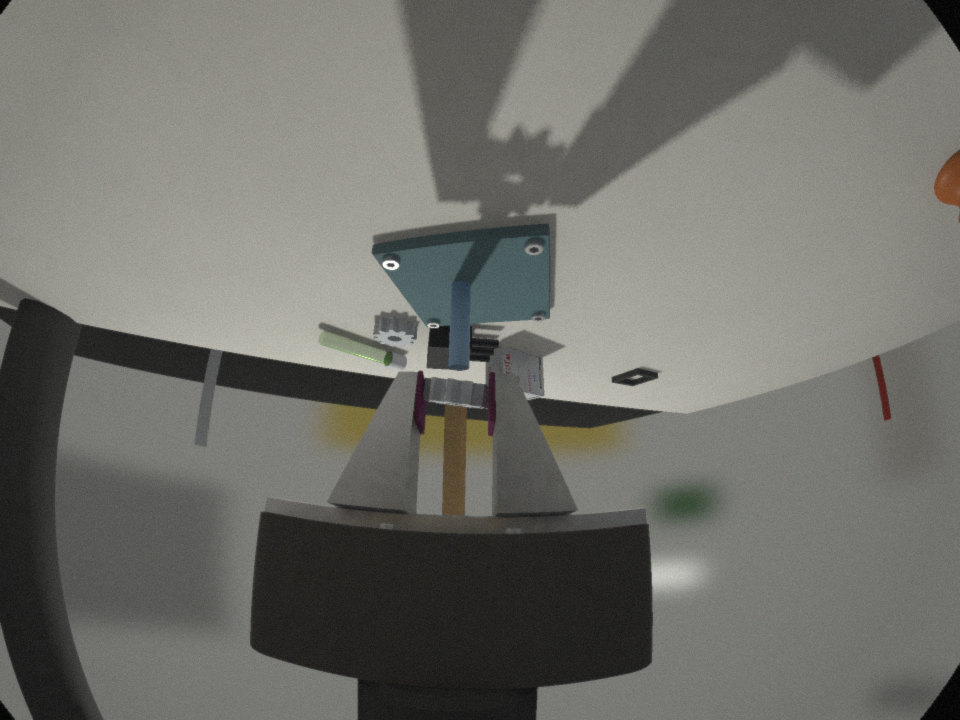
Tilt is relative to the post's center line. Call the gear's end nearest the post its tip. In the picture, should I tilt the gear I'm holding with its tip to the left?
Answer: Yes
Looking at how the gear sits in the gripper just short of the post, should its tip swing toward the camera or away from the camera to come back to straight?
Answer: Its tip should swing 9° away from the camera.
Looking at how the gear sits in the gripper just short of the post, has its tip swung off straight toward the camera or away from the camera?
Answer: Its tip has swung 9° toward the camera.
